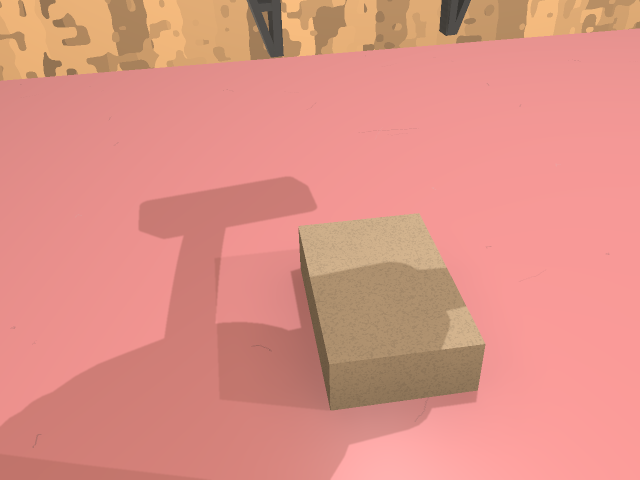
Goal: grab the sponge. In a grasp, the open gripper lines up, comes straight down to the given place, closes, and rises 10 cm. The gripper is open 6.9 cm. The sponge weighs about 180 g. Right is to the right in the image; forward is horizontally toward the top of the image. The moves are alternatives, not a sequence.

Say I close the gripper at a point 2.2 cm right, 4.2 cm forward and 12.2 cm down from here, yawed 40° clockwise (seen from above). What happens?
It slips out as the fingers close.

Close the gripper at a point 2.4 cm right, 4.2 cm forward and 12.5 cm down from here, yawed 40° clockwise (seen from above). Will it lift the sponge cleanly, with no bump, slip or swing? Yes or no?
No

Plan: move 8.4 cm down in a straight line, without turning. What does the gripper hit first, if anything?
Nothing

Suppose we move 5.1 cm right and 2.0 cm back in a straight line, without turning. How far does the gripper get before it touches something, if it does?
All the way

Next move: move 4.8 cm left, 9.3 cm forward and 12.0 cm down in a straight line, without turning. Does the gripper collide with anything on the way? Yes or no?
No
